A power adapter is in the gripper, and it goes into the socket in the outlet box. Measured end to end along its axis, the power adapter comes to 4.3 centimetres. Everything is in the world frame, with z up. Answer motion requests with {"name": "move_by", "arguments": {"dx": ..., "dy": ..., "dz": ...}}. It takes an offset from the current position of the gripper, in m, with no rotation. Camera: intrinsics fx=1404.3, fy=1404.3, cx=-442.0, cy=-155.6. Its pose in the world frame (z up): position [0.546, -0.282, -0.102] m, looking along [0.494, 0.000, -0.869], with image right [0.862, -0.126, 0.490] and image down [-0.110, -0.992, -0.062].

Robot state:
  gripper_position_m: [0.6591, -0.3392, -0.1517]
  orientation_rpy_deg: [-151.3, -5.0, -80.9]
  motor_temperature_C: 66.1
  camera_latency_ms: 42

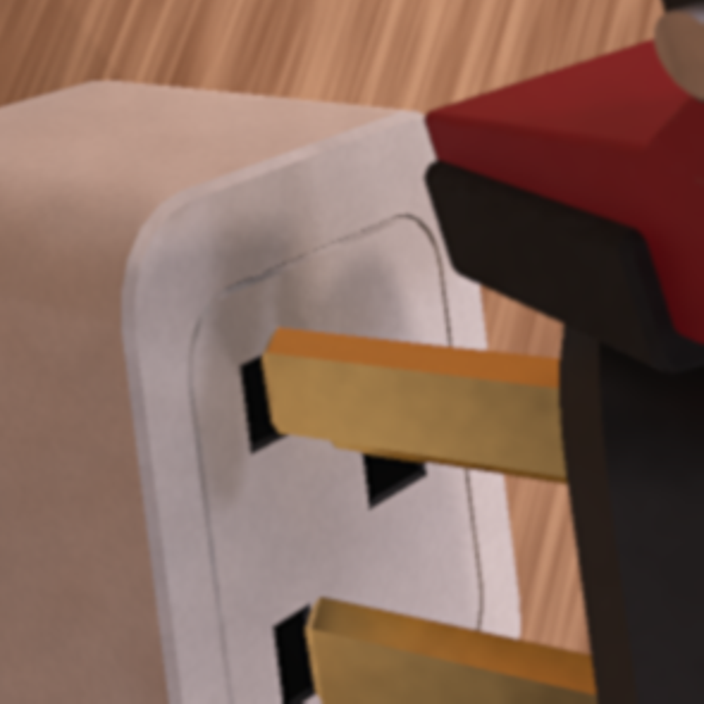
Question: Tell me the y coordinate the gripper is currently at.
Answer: -0.3392
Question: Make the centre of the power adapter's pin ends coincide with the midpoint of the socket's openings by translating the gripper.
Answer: {"name": "move_by", "arguments": {"dx": 0.0110, "dy": -0.0092, "dz": -0.0053}}
